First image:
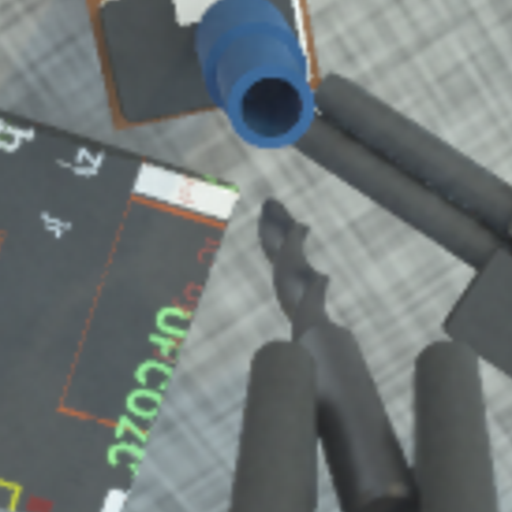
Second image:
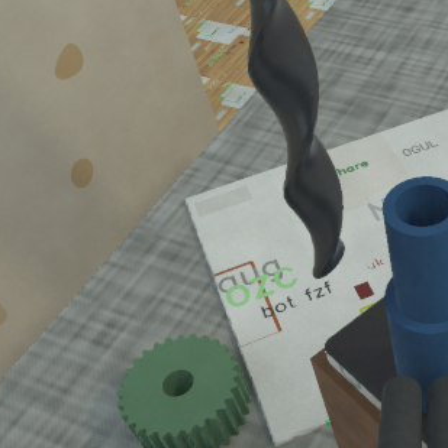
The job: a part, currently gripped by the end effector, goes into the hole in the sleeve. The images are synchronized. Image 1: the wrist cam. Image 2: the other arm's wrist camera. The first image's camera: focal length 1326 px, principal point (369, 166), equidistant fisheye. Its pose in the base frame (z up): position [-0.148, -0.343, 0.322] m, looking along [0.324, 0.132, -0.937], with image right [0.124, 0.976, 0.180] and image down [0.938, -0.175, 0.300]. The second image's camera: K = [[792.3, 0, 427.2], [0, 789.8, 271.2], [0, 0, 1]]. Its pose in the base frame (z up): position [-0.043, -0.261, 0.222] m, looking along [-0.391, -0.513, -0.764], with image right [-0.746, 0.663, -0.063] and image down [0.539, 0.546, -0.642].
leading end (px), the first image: (279, 218)
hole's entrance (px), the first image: (271, 107)
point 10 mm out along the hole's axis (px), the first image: (279, 125)
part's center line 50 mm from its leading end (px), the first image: (330, 362)
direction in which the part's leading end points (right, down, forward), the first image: [-0.18, -0.30, 0.94]
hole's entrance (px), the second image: (424, 205)
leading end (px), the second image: (328, 259)
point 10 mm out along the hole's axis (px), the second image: (419, 156)
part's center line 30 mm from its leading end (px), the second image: (288, 92)
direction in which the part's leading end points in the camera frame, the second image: [0.06, 0.64, 0.76]
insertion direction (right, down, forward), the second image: [0.06, 0.64, 0.76]
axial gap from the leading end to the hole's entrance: 0 mm
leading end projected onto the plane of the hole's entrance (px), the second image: (329, 260)
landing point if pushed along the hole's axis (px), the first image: (279, 217)
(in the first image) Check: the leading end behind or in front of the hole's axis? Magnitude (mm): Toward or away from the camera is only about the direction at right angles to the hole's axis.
behind, 17 mm
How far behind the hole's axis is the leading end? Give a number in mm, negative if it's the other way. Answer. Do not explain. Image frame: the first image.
+17
